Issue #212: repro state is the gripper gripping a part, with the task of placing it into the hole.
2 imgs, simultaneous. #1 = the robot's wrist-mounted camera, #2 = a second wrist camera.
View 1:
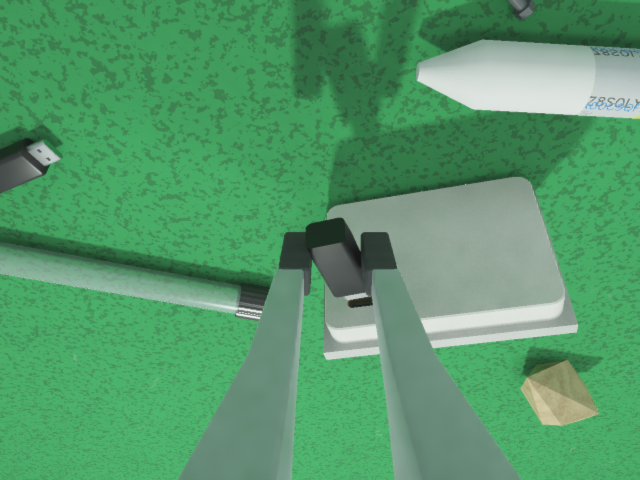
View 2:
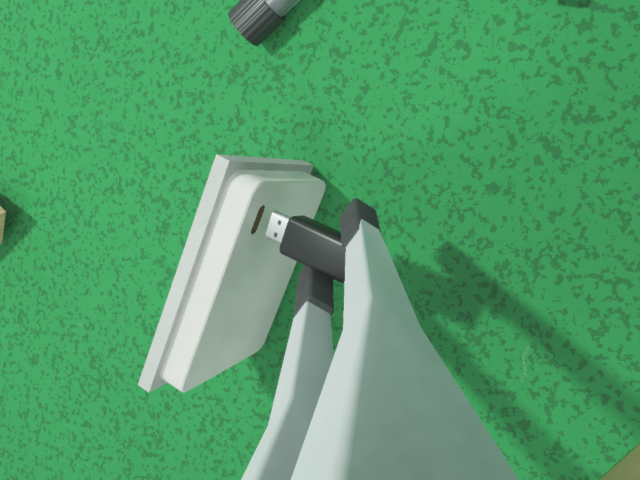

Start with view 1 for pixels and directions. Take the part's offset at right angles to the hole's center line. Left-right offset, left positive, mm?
0.7 mm
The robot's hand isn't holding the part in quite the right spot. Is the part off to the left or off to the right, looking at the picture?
It's off to the left.
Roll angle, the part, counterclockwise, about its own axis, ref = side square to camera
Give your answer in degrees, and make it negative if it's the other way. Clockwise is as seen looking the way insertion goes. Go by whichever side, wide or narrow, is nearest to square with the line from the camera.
-21
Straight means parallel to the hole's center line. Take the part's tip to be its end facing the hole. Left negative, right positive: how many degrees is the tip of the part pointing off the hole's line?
4°
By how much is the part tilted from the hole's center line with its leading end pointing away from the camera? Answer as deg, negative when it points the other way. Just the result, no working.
3
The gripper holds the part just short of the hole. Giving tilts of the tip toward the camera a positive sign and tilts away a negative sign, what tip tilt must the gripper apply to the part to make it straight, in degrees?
+3°
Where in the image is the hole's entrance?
(362, 302)
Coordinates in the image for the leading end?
(357, 295)
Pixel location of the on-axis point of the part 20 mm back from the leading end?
(338, 258)
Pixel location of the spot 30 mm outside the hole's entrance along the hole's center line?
(340, 238)
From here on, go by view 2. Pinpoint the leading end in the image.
(270, 223)
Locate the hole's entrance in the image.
(257, 219)
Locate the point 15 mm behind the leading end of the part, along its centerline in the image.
(315, 244)
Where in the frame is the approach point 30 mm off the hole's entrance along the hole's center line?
(350, 268)
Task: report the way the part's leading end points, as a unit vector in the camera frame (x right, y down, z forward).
[-0.84, -0.38, 0.39]
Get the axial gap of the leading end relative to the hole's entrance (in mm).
4.0
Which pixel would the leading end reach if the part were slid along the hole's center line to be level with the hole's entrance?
(258, 217)
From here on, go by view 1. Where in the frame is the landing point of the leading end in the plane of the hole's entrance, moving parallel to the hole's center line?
(360, 302)
